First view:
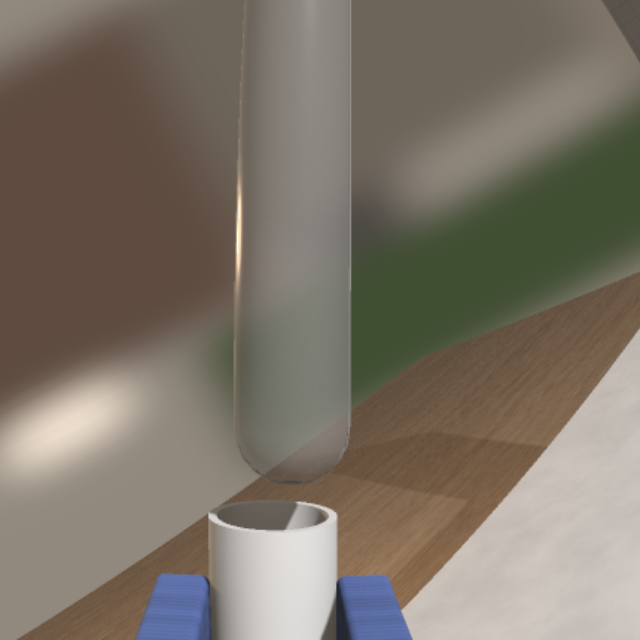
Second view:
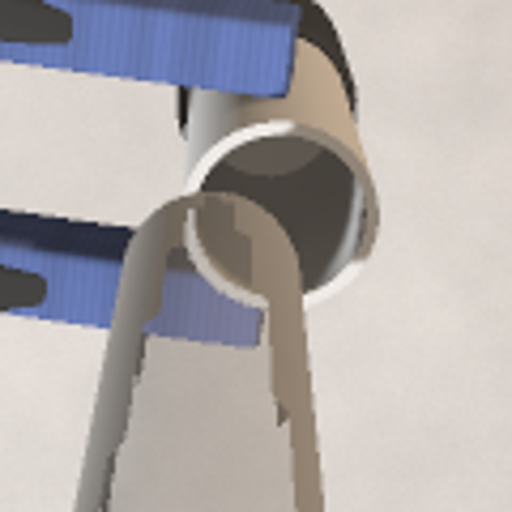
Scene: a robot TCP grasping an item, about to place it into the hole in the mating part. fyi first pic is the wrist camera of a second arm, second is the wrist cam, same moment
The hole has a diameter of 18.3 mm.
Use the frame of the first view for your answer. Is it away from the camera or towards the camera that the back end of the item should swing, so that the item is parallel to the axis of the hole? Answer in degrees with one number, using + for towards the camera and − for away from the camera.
-1

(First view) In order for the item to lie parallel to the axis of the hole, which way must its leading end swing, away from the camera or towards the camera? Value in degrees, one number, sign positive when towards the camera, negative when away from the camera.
1

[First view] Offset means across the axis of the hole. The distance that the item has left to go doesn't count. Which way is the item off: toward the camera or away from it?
Toward the camera, 7 mm.

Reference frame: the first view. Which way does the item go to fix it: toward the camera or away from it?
Away from the camera, 7 mm.
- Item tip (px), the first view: (291, 482)
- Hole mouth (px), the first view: (272, 515)
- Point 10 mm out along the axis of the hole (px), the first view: (272, 456)
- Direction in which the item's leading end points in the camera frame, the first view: [-0.01, 0.99, -0.12]
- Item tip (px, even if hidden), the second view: (212, 254)
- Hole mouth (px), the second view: (280, 217)
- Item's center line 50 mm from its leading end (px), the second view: (204, 425)
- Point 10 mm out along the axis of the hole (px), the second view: (283, 242)
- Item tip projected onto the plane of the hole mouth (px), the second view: (212, 236)
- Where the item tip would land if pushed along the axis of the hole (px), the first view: (291, 526)
